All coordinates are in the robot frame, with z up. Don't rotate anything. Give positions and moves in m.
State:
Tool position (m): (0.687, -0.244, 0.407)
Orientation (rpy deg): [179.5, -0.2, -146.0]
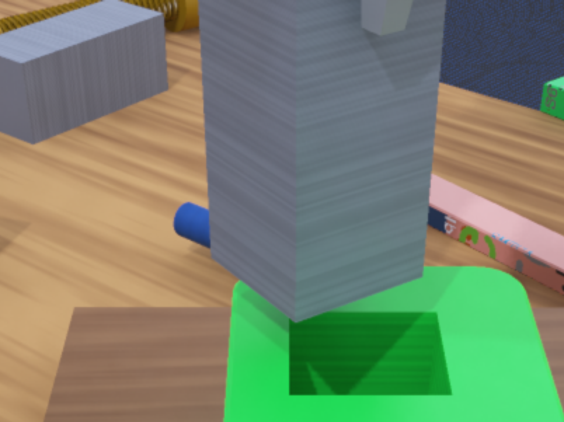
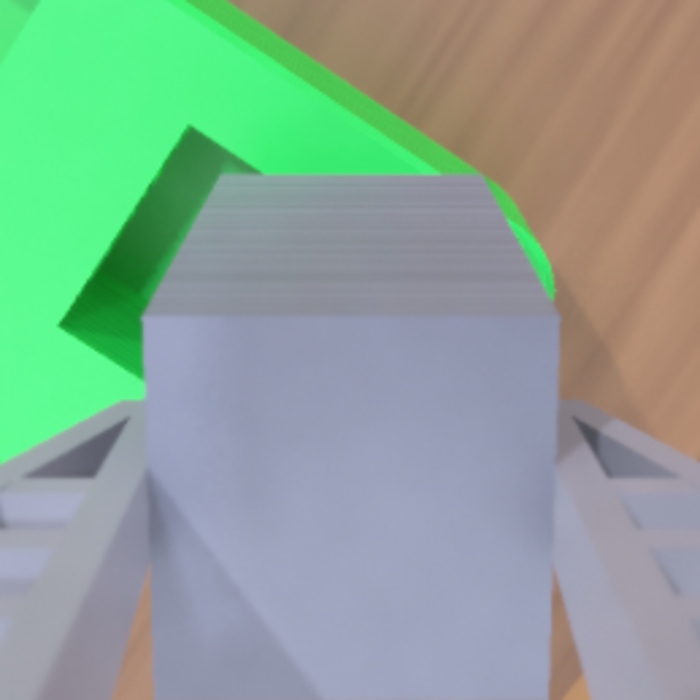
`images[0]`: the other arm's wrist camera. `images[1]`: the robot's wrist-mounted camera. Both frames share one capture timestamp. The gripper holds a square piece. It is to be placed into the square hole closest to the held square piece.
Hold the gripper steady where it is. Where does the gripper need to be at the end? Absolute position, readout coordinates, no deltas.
(0.687, -0.244, 0.407)
